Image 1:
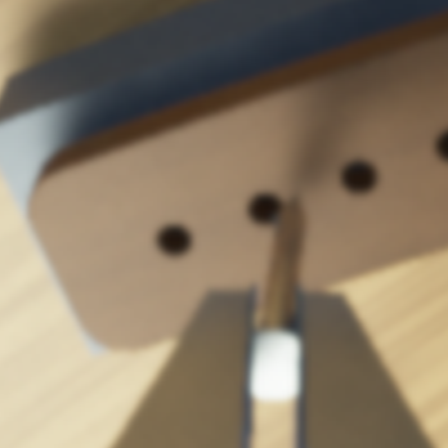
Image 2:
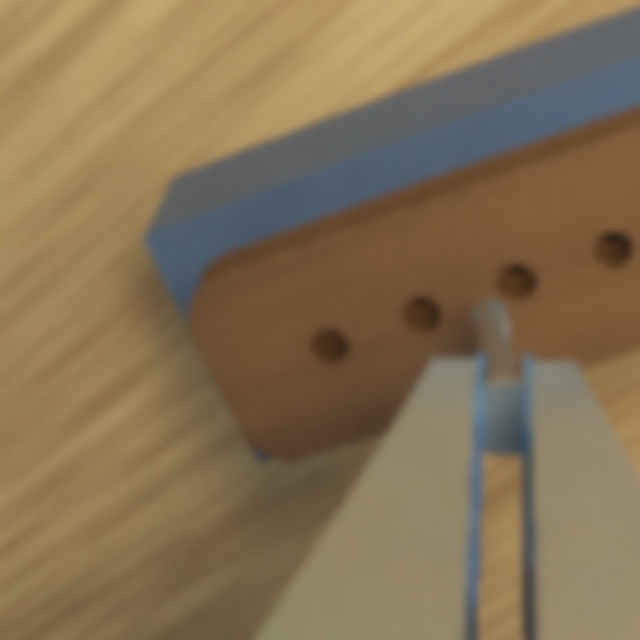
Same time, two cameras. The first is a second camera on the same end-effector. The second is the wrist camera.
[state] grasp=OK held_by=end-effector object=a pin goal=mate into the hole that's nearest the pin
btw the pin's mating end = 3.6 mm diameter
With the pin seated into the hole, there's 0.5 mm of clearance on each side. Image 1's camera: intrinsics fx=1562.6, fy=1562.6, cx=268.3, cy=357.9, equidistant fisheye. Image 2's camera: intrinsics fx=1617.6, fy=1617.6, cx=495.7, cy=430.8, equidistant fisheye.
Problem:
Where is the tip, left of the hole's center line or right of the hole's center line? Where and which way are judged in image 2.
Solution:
Left
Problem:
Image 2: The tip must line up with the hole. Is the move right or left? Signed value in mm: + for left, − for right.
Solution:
-3
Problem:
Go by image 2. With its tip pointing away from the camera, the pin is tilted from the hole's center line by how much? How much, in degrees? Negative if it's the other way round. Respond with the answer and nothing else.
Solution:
6
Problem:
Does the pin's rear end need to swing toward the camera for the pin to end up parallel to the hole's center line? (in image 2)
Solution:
No
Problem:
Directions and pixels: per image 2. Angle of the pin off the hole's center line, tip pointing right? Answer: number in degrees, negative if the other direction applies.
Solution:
-4
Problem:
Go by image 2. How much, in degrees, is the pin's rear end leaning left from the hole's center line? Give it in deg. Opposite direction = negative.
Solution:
-4
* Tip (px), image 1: x=295, y=195
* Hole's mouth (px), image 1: x=265, y=209
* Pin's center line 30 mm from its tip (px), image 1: x=274, y=346
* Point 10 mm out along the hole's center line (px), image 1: x=264, y=247
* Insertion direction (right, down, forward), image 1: [0.01, -0.51, 0.86]
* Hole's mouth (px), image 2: x=516, y=282
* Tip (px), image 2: x=486, y=297
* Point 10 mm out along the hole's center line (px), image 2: x=516, y=322
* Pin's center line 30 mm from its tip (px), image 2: x=504, y=405
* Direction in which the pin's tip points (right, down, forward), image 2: [-0.06, -0.43, 0.90]
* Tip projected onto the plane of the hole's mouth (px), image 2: x=486, y=296
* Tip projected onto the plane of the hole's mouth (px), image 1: x=295, y=195
